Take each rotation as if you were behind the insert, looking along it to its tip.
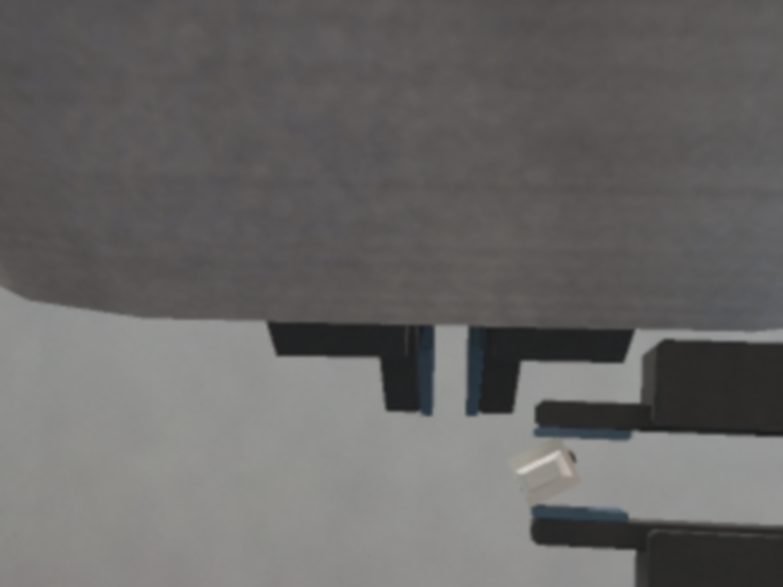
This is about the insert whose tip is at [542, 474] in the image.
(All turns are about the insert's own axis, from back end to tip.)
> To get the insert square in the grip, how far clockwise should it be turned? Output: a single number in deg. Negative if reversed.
-28
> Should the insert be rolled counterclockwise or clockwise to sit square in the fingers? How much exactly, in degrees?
Counterclockwise, 28°
